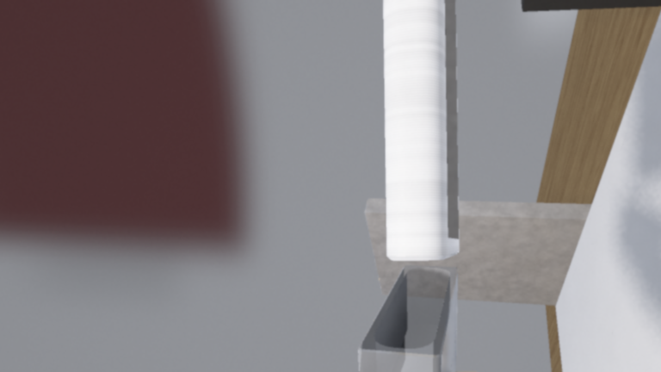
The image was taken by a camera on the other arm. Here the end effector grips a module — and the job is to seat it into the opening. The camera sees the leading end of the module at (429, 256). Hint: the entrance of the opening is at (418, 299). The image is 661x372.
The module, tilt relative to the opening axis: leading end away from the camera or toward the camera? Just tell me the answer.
toward
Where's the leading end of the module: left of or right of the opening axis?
right
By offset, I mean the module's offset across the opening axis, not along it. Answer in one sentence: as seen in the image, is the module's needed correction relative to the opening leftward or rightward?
Its needed correction is leftward.
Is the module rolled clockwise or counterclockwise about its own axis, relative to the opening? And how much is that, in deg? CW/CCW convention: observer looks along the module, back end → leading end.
0°
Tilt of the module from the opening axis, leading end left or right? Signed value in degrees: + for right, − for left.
1
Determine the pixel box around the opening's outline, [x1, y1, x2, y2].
[375, 267, 449, 348]
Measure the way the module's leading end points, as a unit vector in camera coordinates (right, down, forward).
[0.01, 1.00, 0.01]
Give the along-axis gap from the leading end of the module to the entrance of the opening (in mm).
13 mm
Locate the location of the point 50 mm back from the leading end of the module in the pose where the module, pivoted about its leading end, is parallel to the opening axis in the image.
(429, 68)
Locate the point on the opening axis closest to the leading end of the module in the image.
(418, 256)
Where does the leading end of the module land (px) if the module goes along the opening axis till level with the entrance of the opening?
(429, 299)
